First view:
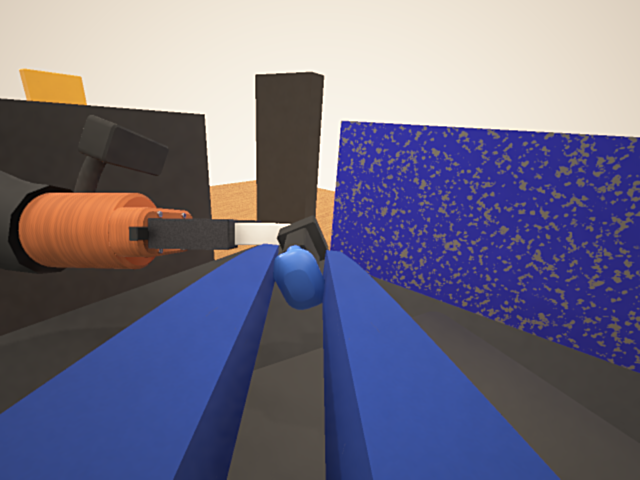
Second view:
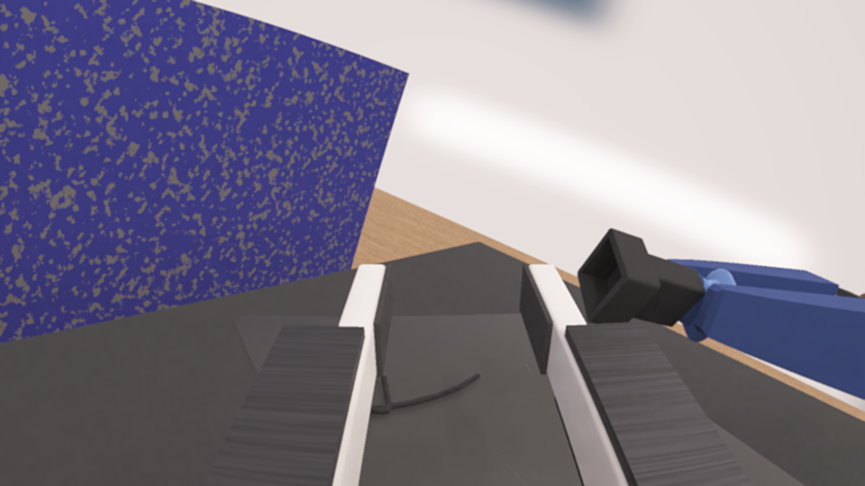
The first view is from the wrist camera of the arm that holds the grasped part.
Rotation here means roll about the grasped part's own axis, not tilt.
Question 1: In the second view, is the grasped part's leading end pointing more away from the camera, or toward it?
toward
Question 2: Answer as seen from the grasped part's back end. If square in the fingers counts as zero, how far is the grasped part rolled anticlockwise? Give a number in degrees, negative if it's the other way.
+29
